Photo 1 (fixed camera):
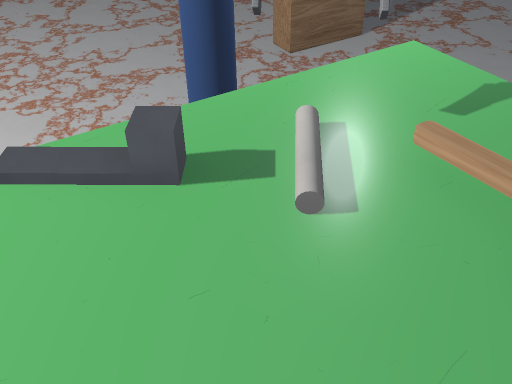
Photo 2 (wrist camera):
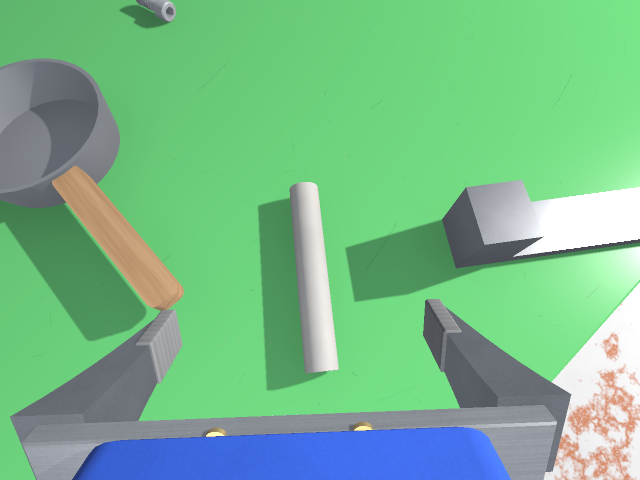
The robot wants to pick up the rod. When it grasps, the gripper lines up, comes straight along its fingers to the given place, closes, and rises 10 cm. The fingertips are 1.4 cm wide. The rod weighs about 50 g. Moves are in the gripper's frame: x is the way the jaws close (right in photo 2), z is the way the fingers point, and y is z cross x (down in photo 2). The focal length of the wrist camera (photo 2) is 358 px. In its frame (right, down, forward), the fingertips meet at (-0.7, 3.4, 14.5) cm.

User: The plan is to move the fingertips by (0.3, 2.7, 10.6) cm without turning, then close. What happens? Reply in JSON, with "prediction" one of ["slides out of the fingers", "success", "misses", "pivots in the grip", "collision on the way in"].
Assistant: {"prediction": "success"}
